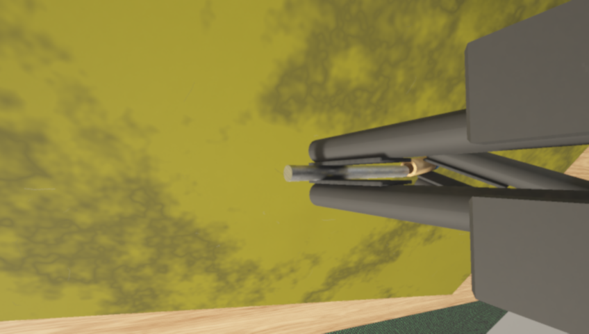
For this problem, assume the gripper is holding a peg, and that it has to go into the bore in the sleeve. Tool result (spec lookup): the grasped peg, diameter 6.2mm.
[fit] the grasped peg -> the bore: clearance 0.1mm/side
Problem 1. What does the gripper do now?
Tilt the peg's rear end 7 degrees down in the image, pivoting on its leading end. Shift the peg 1.0 mm up in the image and 1.1 mm toward the camera. Then push it straight in.
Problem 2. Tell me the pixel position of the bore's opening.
(408, 168)
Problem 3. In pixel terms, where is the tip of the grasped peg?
(403, 171)
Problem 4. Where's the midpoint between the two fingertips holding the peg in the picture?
(322, 172)
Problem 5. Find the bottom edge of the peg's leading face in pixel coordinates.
(405, 176)
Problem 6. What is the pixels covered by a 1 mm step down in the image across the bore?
1.9
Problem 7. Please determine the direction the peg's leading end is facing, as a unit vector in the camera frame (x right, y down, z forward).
[0.85, -0.01, 0.53]
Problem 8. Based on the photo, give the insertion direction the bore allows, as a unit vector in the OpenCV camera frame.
[0.83, -0.14, 0.53]
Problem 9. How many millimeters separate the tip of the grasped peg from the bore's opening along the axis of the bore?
2.8 mm
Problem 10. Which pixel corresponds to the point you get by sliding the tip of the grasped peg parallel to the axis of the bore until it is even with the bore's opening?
(406, 170)
